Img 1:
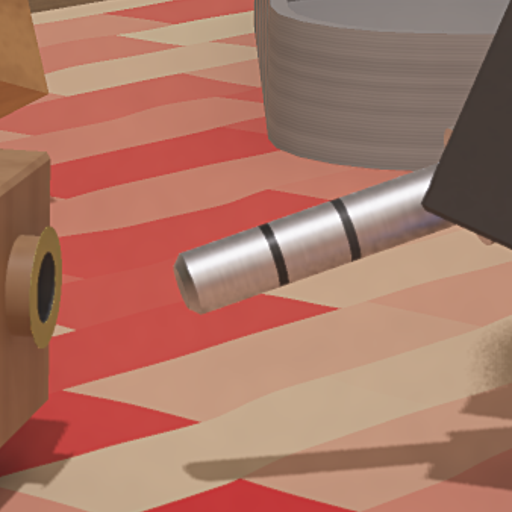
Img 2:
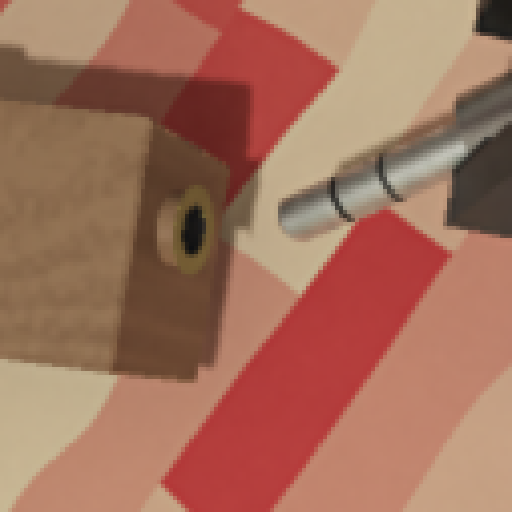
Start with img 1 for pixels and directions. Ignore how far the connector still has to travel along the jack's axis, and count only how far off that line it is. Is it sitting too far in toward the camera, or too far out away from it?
Too far out away from it
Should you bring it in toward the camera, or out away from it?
In toward the camera
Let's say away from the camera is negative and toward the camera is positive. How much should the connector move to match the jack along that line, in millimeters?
+2.5 mm
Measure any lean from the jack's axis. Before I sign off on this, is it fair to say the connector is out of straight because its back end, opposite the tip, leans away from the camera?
Yes
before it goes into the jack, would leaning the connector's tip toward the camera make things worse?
yes
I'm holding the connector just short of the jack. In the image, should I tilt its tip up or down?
Up
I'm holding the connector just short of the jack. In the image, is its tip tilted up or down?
Down
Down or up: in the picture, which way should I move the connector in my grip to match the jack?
down
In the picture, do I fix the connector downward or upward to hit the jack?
Fix it downward in the picture.
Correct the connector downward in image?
Yes
